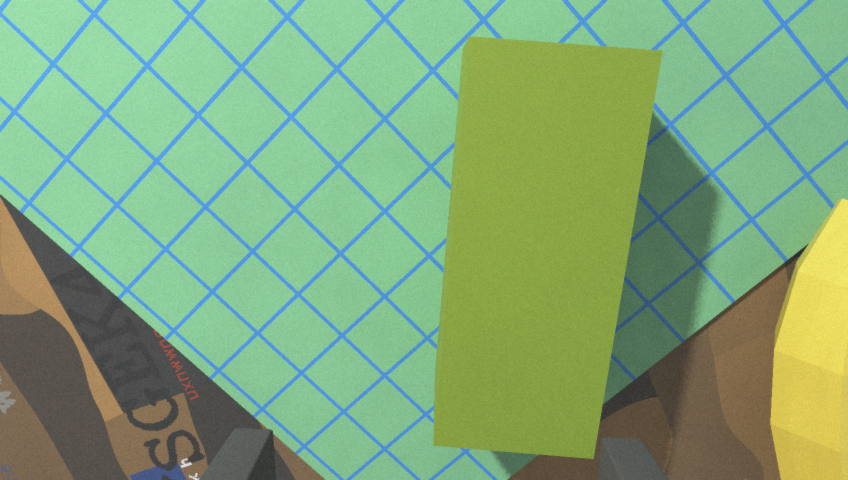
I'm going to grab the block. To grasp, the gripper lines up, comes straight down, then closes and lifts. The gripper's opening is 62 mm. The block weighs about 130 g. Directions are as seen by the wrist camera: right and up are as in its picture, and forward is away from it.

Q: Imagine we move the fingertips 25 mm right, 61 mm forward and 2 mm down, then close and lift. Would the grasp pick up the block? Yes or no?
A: Yes

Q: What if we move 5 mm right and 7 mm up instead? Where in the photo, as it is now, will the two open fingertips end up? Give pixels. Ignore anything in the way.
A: [303, 437] and [625, 446]

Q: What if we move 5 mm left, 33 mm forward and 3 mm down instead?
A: [289, 432] and [536, 438]

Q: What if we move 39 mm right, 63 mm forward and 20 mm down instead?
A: [457, 453] and [663, 458]

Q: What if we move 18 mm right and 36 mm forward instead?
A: [380, 416] and [623, 422]

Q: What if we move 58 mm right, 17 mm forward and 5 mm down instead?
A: [554, 462] and [835, 470]

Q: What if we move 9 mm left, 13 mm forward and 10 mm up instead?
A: [250, 402] and [537, 409]

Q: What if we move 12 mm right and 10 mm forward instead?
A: [346, 454] and [641, 461]
